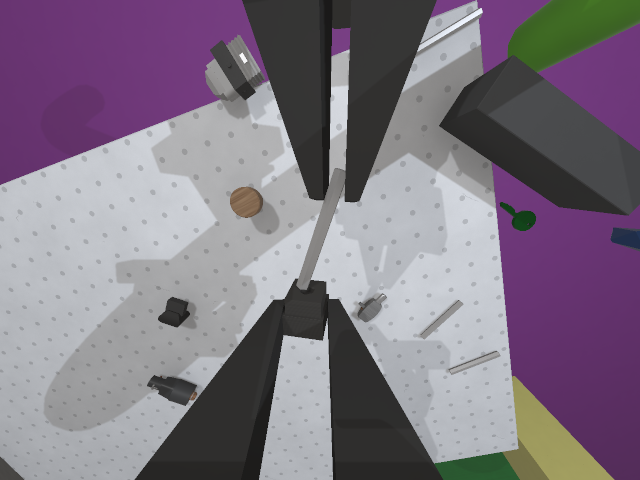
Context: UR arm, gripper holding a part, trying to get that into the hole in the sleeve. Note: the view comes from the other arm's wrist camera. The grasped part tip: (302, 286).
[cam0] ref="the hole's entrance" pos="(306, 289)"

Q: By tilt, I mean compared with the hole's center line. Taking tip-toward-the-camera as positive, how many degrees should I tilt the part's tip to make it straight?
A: 3 degrees

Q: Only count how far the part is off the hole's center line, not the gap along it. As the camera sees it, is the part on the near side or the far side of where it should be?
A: the far side

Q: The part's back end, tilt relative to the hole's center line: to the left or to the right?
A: Right

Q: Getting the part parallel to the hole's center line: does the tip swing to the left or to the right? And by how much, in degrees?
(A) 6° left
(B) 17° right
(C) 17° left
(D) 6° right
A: B

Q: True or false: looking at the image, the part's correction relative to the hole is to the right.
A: True

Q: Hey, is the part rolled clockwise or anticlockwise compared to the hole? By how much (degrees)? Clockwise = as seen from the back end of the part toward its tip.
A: Hard to tell from this view: somewhere between 19° clockwise and 13° anticlockwise. A closer look or another angle would help.
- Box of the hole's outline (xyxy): [300, 285, 313, 293]
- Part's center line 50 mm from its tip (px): (329, 206)
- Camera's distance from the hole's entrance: 12.7 cm
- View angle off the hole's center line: 56°
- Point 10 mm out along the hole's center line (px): (306, 274)
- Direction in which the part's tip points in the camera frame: [-0.30, 0.88, 0.37]
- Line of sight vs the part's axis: 55°
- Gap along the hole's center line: 1 mm
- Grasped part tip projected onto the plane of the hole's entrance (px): (302, 288)
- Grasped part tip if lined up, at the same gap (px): (306, 288)
